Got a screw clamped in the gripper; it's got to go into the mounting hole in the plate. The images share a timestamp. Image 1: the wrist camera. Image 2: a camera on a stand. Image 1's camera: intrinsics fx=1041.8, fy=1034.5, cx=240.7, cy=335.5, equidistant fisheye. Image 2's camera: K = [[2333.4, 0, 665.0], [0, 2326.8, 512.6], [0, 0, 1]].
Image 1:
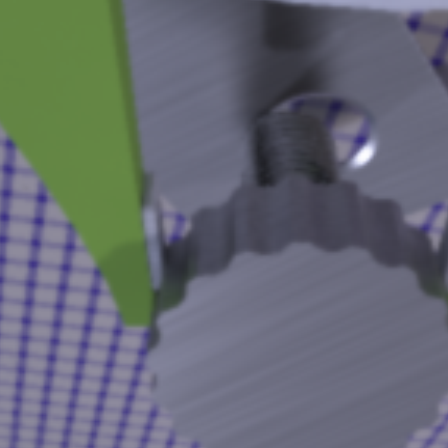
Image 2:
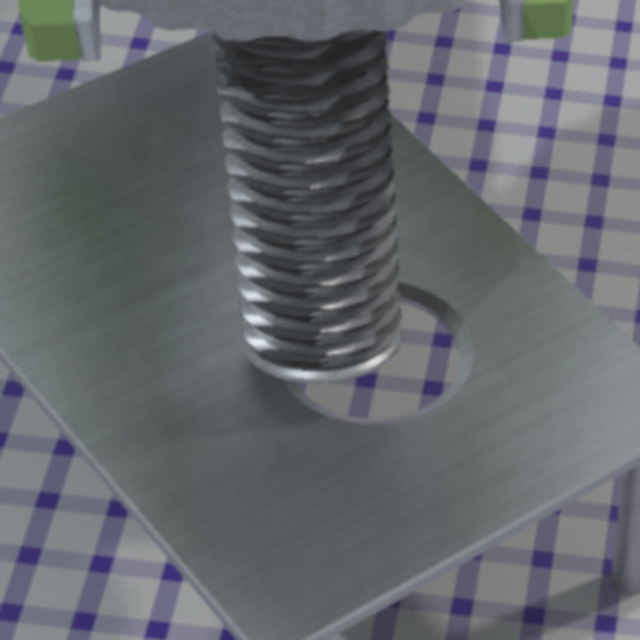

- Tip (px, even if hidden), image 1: x=288, y=149
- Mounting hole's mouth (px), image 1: x=318, y=137
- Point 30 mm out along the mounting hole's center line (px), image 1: x=329, y=248
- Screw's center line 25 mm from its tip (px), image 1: x=293, y=215
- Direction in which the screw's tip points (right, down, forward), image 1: [0.00, -0.64, 0.77]
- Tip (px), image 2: x=323, y=344
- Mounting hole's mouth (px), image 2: x=374, y=349
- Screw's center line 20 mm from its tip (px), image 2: x=312, y=199
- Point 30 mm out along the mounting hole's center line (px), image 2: x=371, y=169
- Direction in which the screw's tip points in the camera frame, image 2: [-0.02, 0.82, 0.58]
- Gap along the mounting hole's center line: 2.5 mm
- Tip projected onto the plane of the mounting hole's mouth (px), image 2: x=323, y=358
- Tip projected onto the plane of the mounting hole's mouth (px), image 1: x=287, y=141
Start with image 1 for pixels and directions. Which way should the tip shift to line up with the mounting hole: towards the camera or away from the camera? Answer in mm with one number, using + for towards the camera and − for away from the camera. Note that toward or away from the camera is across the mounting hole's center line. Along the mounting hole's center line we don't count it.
0.3
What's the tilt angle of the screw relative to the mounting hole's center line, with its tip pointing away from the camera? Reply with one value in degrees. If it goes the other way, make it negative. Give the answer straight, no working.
15
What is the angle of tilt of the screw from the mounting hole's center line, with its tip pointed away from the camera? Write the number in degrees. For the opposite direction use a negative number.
15
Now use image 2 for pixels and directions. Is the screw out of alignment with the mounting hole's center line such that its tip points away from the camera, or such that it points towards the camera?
Towards
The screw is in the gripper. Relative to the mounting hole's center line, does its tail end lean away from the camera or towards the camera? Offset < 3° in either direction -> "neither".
Away
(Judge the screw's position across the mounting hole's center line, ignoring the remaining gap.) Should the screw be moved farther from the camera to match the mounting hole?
Yes
